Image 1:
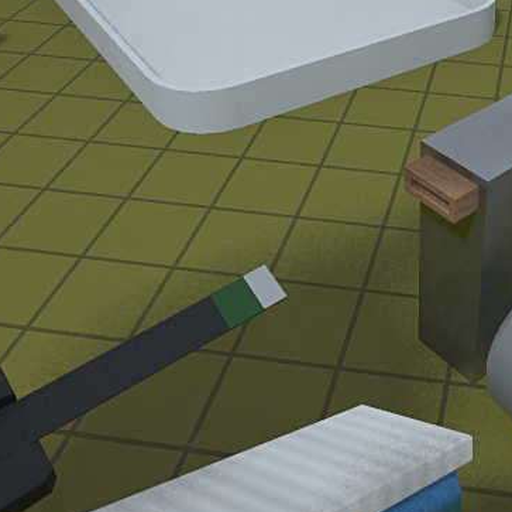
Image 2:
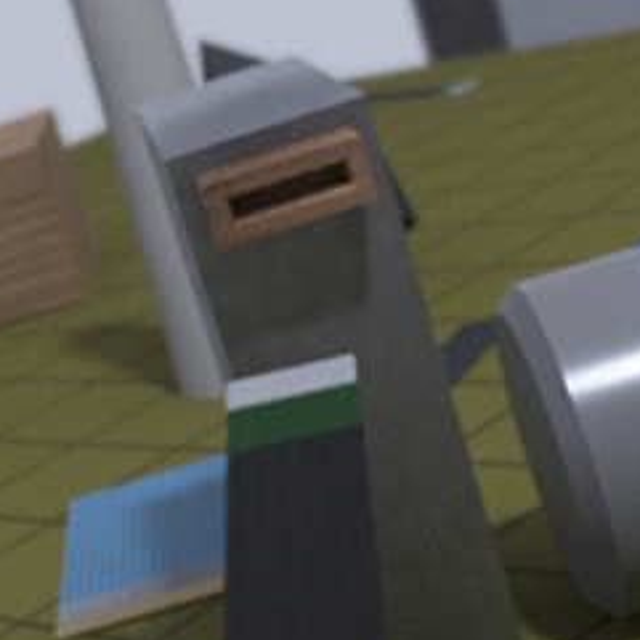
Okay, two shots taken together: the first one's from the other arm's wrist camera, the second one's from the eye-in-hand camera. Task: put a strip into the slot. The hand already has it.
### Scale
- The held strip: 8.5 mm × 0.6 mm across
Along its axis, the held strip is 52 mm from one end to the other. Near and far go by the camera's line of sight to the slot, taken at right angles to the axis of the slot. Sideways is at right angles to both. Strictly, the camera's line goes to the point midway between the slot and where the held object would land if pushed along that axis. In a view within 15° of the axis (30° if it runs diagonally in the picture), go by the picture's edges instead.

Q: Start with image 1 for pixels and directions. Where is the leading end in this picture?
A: (275, 281)
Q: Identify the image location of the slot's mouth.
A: (428, 194)
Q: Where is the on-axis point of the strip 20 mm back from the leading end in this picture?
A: (160, 345)
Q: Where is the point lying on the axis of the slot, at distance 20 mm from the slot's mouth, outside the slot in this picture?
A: (340, 245)
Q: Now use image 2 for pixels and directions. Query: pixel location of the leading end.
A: (291, 372)
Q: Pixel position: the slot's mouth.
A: (290, 192)
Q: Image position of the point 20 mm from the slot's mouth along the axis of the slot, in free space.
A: (329, 234)
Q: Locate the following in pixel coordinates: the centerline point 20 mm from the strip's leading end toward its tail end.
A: (298, 525)
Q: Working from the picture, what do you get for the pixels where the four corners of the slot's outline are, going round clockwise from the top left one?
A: (228, 200), (346, 161), (353, 184), (235, 223)
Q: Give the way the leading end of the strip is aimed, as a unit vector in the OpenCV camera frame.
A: [0.07, -0.43, 0.90]
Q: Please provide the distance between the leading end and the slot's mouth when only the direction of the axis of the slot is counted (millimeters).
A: 29.2 mm
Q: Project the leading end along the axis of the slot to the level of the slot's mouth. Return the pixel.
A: (242, 286)
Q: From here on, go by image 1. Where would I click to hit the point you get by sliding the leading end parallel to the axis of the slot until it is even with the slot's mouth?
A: (406, 206)
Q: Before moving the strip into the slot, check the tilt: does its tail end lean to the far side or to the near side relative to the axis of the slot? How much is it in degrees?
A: Far side, 13.5°
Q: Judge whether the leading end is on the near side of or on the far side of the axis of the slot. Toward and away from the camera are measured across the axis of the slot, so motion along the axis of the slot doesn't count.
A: Far side
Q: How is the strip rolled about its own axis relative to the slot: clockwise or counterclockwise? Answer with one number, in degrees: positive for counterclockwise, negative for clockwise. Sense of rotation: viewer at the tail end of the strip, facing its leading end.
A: -1.6
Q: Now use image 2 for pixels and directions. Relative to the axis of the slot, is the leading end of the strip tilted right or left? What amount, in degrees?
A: Right, 6.1°
